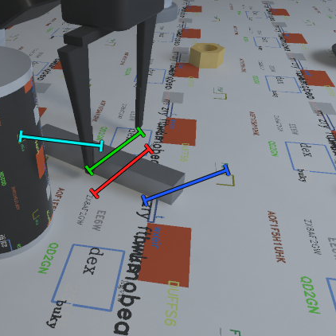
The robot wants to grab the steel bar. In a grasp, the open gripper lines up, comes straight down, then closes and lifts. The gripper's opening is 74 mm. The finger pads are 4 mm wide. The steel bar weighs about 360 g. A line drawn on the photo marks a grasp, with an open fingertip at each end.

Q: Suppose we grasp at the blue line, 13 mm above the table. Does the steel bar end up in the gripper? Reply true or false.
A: false
